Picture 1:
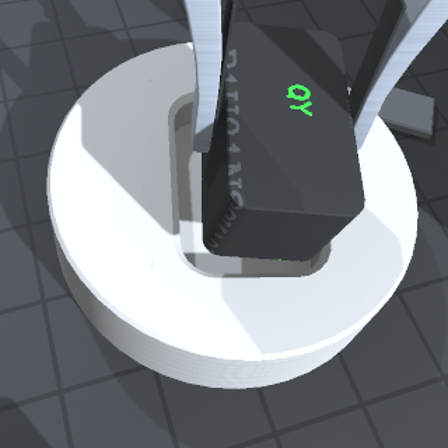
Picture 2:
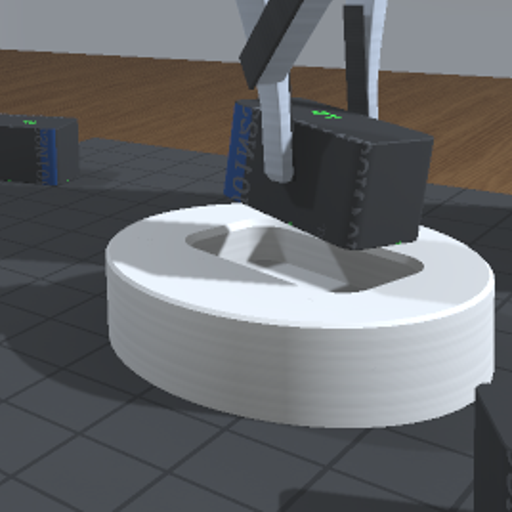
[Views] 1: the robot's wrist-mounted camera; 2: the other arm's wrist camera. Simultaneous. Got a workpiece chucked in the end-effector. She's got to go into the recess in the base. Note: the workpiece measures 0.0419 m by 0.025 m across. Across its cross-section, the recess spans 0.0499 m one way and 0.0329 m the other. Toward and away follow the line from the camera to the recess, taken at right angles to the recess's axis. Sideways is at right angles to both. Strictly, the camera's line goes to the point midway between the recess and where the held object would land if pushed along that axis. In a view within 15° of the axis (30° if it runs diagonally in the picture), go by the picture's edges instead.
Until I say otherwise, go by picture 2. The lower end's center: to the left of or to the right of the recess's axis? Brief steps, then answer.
Lower end at [314, 215], recess at [297, 251]
Gap along the axis ≈ 10.7 mm
Pushed straight in, it lands at [315, 256]
Its miss has a component of 18.3 px to the right
Scale that way ≈ 4.28 px/mm
Offset = 18.3 / 4.28 = 4.3 mm
So: right

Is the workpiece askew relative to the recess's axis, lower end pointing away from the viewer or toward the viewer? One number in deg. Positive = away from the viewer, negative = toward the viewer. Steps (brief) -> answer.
Lower end at [314, 215]
20 mm back along its center line: [326, 138]
If it were straight, that would be at [313, 137]
The difference has a component of 0.2 px toward the viewer
At about 0.87 px/mm, that's 0.2 / 0.87 = 0.2 mm
Its back end leans asin(0.2 / 20) = 1° that way, so its lower end points away from the viewer
So: 1

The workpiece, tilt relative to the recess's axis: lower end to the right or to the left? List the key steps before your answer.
Lower end at [314, 215]
20 mm back along its center line: [326, 138]
If it were straight, that would be at [313, 137]
The difference has a component of 12.2 px to the right
At about 4.42 px/mm, that's 12.2 / 4.42 = 2.8 mm
Its back end leans asin(2.8 / 20) = 8° that way, so its lower end points to the left
So: left

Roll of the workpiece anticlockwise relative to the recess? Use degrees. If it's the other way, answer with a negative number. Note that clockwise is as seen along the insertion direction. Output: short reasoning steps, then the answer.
Across its lower end, its midline runs from [252, 189] to [387, 246]
Matched to the recess, that would run from [250, 189] to [390, 246]
So it's rolled about 3° clockwise
So: -3

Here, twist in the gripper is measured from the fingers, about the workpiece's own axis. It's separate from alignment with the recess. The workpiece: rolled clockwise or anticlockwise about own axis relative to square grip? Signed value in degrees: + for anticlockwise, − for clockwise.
-3

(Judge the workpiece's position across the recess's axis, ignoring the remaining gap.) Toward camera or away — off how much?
3.4 mm toward the camera.

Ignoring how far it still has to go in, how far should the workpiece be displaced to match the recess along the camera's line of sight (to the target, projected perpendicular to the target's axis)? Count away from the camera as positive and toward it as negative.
+3.4 mm
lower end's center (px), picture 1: [255, 169]
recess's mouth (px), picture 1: [244, 174]
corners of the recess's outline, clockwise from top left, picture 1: [173, 95], [294, 97], [329, 269], [182, 270]
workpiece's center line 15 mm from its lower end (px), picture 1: [274, 137]
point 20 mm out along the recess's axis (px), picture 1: [259, 125]
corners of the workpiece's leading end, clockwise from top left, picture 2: [217, 192], [286, 185], [424, 241], [349, 252]
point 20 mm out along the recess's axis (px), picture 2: [295, 175]
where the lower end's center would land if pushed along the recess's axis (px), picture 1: [247, 193]

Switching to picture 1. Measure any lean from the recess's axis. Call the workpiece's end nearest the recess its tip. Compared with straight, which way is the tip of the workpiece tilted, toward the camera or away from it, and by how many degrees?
Away from the camera, 4°

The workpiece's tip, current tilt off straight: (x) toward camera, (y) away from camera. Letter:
y
